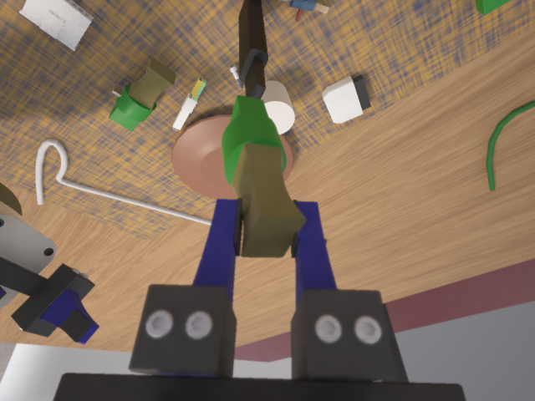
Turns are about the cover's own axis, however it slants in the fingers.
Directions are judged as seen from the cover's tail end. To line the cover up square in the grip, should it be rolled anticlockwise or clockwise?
Anticlockwise
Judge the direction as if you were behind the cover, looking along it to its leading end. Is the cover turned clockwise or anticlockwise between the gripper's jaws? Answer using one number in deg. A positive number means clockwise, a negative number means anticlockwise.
17
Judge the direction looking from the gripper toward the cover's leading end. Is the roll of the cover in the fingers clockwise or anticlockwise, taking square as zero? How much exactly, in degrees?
17° clockwise
